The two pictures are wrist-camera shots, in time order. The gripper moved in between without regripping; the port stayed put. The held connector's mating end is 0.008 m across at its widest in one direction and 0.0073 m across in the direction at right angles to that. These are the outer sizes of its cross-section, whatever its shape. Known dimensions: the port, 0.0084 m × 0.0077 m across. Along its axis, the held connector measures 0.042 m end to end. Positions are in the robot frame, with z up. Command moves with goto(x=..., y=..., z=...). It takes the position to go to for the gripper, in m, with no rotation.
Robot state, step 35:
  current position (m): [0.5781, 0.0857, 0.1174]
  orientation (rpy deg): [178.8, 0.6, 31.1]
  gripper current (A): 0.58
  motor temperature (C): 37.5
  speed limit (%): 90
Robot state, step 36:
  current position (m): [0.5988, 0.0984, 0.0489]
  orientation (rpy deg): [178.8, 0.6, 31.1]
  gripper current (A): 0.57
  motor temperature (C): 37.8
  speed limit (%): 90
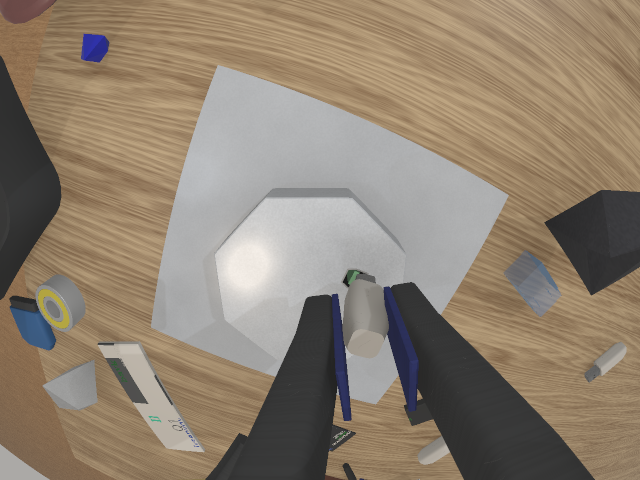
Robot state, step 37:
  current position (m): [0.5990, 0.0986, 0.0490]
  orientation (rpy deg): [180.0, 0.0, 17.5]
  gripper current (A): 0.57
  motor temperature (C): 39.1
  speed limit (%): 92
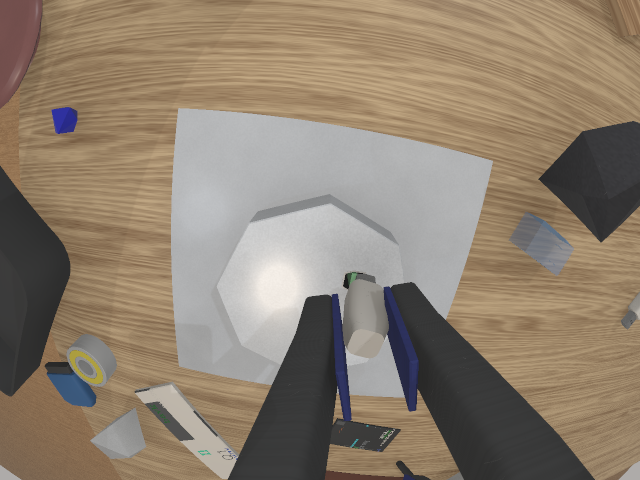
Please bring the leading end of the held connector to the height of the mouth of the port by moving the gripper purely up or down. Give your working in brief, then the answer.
Now at [0.5990, 0.0986, 0.0490]
Move by [0.0000, 0.0000, -0.0005]
x: 0.5990 + 0.0000 = 0.5990
y: 0.0986 + 0.0000 = 0.0986
z: 0.0490 - 0.0005 = 0.0485
Final answer: goto(x=0.5990, y=0.0986, z=0.0485)
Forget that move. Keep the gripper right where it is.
goto(x=0.5990, y=0.0986, z=0.0490)
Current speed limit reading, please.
92%
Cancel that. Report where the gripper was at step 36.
[0.5988, 0.0984, 0.0489]
